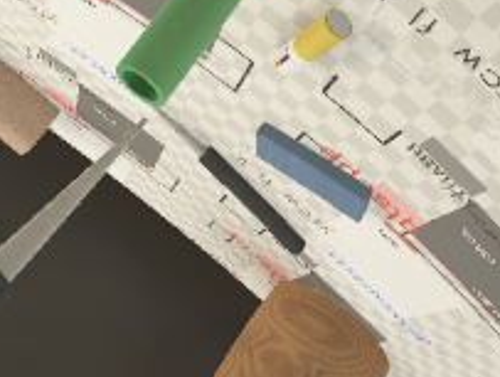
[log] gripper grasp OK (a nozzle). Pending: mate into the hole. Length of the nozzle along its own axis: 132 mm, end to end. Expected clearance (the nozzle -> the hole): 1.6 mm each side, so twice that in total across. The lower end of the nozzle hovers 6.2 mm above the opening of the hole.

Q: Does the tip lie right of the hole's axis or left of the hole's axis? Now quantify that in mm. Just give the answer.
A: right, 5.8 mm

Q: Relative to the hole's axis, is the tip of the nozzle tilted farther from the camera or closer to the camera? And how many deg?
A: farther, 11 degrees

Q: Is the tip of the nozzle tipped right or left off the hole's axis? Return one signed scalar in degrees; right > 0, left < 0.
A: 5
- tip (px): (145, 119)
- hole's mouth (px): (139, 85)
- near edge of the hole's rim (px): (144, 78)
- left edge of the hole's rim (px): (122, 72)
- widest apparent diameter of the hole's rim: 44 px
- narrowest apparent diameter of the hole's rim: 16 px
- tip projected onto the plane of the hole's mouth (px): (159, 100)
